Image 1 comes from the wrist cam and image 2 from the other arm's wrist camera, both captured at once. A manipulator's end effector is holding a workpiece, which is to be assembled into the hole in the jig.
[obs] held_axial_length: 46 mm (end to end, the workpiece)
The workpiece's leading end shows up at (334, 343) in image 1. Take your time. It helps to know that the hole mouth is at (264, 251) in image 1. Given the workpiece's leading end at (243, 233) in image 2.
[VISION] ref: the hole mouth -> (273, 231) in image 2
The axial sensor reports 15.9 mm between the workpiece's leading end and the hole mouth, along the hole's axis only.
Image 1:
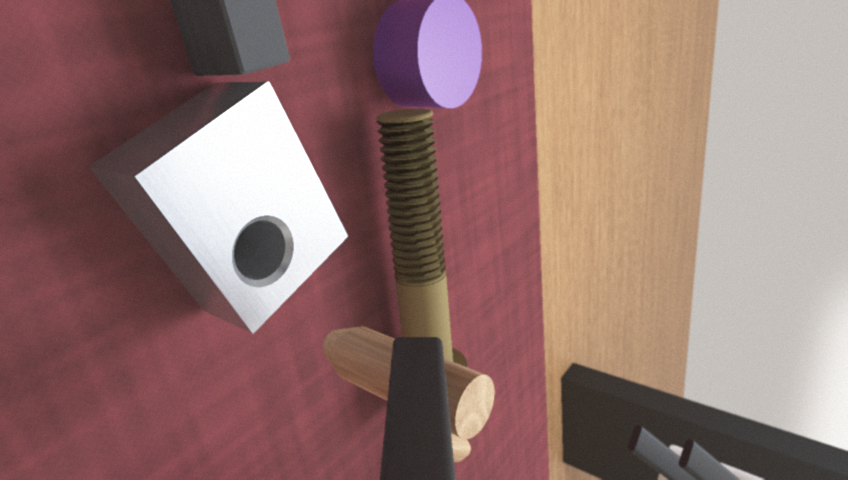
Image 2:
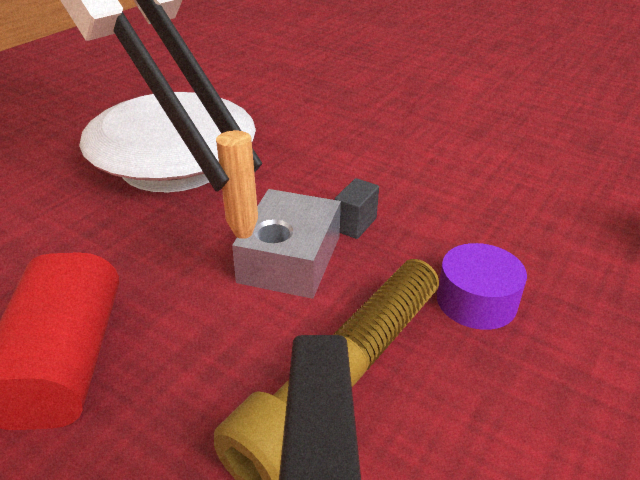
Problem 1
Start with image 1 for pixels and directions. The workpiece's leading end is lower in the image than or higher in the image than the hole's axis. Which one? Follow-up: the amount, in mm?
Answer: 16.1 mm lower
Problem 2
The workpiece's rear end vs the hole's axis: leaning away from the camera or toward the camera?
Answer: toward
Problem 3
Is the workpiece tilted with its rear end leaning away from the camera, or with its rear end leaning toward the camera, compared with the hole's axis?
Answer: toward
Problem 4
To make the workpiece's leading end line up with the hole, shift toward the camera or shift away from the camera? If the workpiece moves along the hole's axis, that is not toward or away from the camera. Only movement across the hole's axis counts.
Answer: toward
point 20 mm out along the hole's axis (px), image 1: (315, 266)
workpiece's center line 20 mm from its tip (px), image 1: (388, 368)
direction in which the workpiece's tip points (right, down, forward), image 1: [-0.75, -0.17, 0.64]
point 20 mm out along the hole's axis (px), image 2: (272, 196)
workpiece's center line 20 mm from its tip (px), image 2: (239, 194)
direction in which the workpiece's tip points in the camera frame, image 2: [0.01, 0.81, 0.59]
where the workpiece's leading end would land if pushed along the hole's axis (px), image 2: (245, 261)
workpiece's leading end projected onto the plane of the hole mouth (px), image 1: (295, 327)
